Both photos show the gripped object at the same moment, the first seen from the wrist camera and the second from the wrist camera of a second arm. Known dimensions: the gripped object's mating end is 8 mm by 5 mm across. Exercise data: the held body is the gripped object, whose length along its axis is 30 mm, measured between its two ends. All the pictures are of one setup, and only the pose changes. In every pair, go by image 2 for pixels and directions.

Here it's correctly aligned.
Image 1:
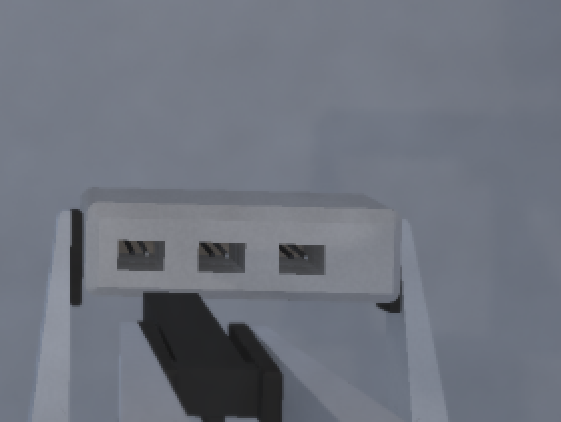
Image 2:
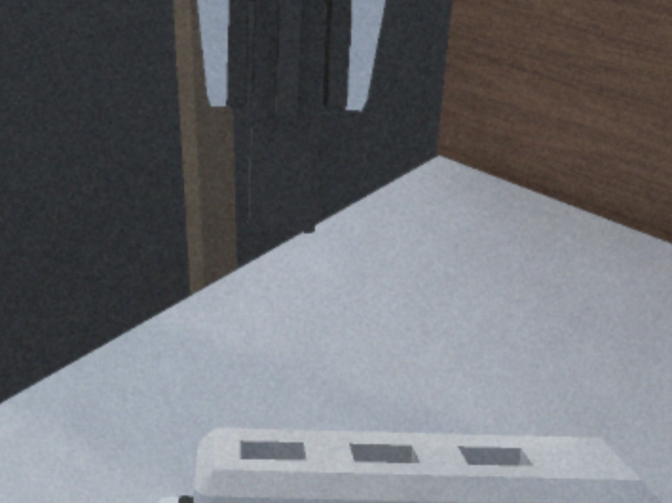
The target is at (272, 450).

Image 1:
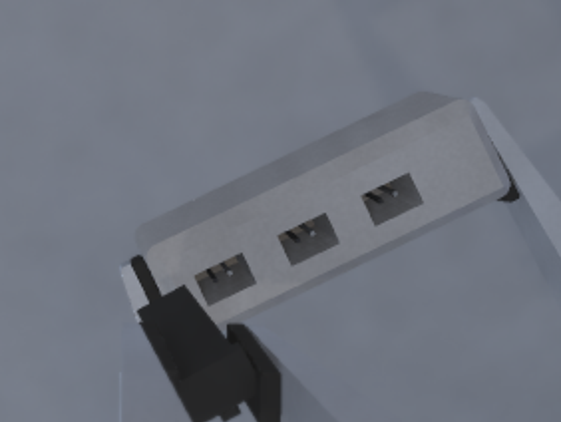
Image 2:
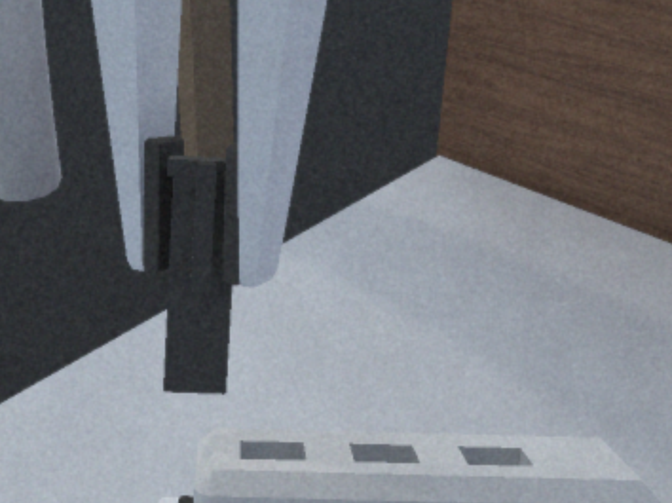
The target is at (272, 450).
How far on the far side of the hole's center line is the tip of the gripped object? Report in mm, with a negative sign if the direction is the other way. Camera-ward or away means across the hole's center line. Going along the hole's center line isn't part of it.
2.0
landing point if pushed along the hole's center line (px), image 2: (193, 441)

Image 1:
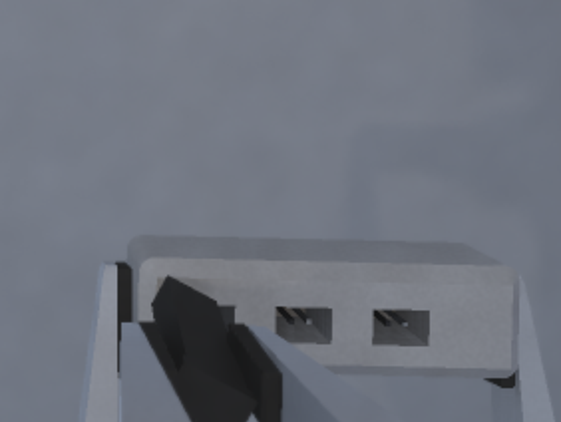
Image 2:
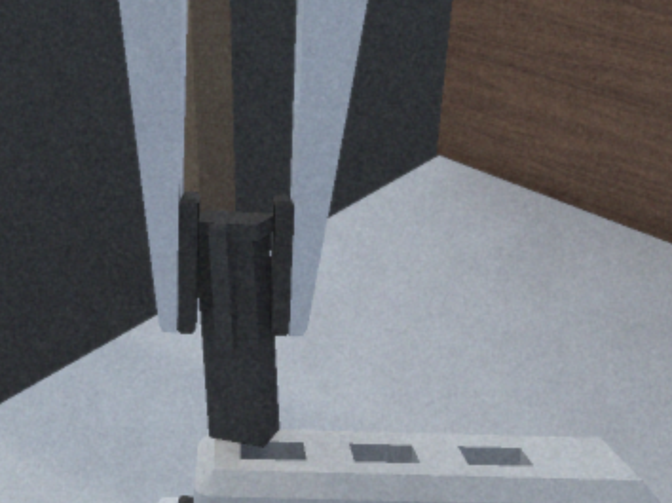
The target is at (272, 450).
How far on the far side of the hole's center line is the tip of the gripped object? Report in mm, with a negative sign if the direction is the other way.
3.1
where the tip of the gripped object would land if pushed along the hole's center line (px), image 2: (244, 438)
